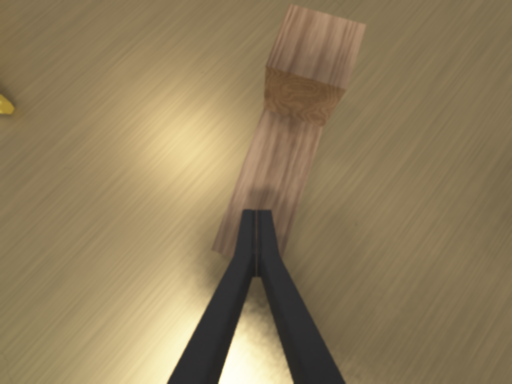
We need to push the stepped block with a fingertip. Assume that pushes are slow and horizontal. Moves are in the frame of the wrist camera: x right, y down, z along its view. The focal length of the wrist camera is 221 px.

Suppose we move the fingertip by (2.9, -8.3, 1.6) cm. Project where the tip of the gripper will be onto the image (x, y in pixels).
(305, 77)

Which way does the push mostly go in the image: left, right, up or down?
up

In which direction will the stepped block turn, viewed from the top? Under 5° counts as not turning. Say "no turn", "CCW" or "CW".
no turn
